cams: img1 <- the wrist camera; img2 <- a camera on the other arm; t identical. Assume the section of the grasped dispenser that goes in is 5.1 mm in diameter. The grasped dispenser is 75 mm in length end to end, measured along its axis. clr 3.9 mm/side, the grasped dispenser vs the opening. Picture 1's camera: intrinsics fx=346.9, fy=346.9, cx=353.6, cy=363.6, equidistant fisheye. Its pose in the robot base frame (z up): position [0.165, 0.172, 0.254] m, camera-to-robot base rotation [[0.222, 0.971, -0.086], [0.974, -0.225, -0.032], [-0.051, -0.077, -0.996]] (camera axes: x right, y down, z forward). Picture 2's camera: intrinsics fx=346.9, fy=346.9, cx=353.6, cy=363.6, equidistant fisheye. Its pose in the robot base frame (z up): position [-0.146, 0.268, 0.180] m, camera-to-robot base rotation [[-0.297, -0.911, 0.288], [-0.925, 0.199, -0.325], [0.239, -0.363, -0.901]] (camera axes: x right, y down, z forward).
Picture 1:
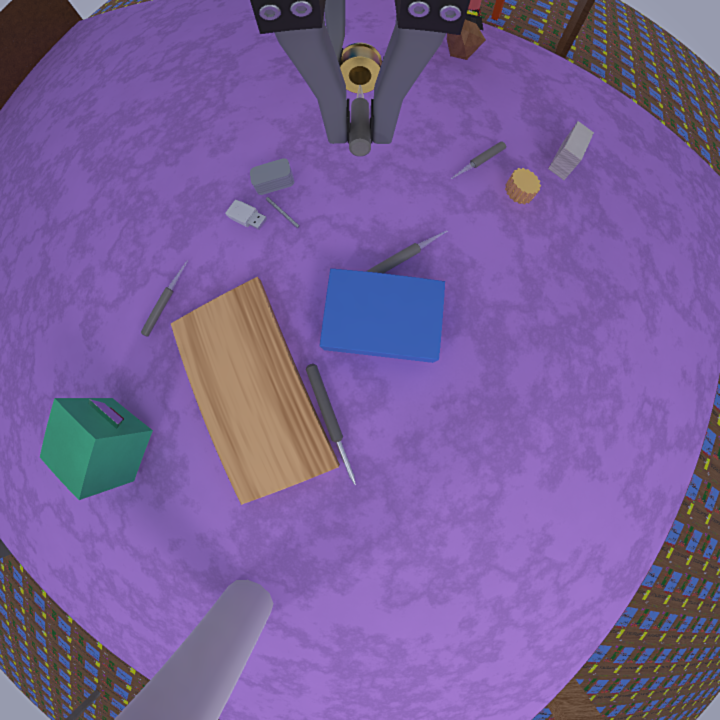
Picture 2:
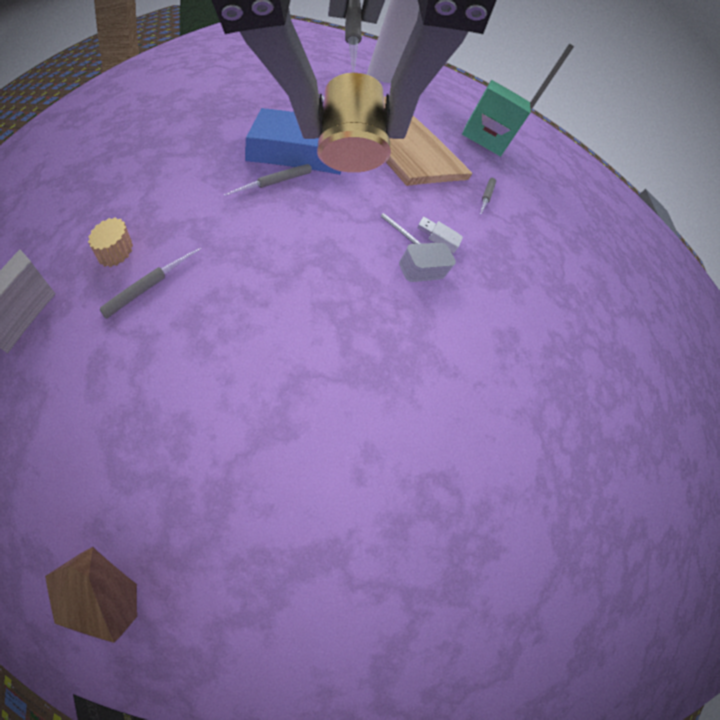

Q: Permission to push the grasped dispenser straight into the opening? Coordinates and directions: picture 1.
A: Yes. It's lined up and straight, so slide it straight in.
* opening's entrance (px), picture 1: [360, 75]
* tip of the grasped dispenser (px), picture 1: [360, 85]
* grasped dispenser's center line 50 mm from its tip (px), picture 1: [360, 122]
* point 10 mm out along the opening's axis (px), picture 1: [360, 80]
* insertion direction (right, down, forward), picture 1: [0.01, -0.91, 0.42]
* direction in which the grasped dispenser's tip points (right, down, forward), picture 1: [0.01, -0.91, 0.41]
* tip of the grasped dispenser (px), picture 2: [353, 72]
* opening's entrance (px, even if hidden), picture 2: [354, 92]
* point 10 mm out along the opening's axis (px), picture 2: [354, 77]
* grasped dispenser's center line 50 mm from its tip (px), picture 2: [353, 20]
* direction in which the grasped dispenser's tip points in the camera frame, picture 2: [0.00, 1.00, -0.03]
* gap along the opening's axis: 15.8 mm
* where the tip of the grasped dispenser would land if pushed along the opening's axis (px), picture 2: [353, 94]
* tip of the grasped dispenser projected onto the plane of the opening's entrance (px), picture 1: [360, 77]
